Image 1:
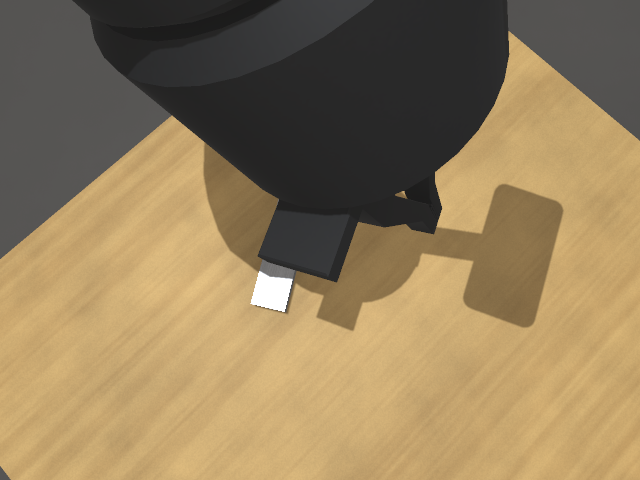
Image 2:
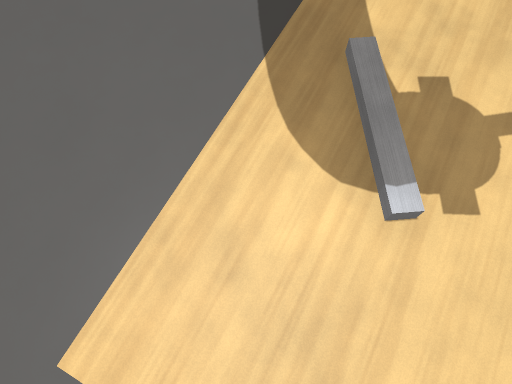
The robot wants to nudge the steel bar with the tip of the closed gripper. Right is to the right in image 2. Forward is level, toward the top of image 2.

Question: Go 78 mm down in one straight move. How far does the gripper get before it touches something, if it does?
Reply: About 63 mm
